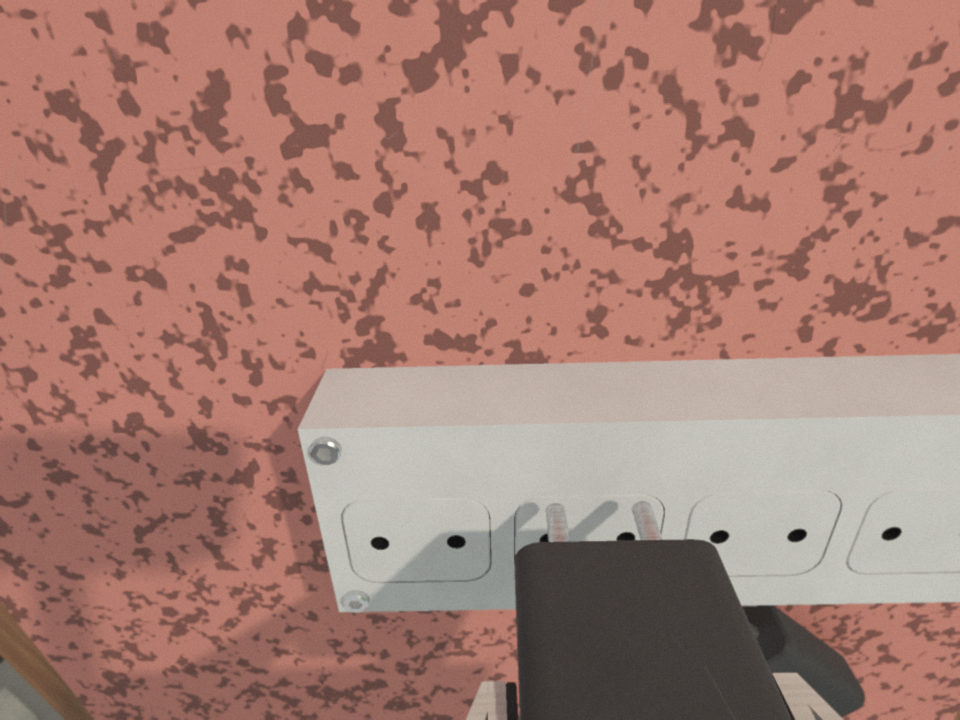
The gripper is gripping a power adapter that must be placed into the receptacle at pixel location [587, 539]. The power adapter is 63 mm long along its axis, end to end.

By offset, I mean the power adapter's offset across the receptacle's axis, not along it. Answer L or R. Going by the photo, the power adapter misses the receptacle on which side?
R
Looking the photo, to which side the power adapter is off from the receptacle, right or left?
Right
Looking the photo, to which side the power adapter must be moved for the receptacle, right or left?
Left
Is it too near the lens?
Yes
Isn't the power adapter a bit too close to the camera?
Yes
